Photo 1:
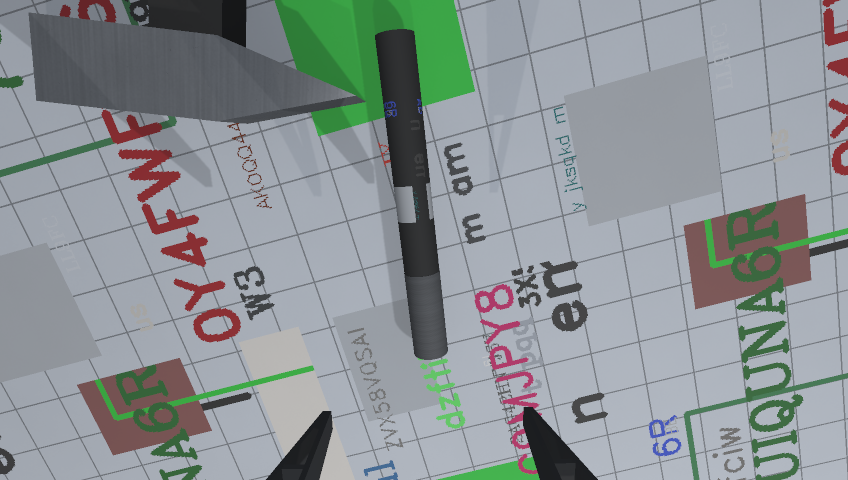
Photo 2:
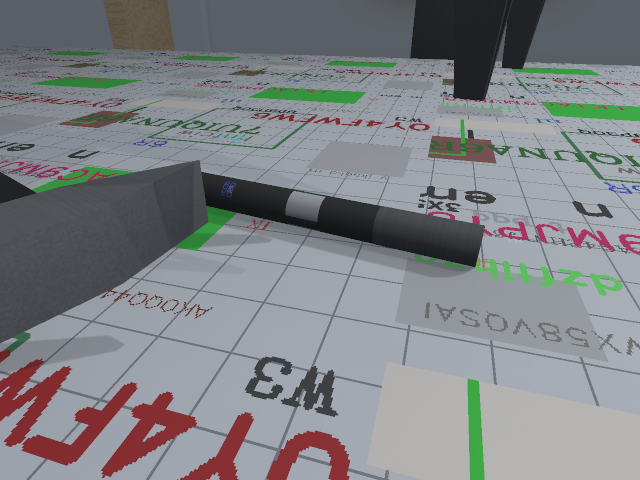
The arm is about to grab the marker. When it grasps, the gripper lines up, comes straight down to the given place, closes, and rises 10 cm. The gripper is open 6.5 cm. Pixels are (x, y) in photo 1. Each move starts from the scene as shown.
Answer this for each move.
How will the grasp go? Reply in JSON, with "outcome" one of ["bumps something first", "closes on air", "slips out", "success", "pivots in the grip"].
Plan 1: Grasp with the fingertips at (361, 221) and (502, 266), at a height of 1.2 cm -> {"outcome": "slips out"}
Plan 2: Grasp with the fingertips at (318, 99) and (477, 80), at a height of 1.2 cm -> {"outcome": "bumps something first"}
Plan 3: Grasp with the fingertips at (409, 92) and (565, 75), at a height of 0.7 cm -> {"outcome": "bumps something first"}
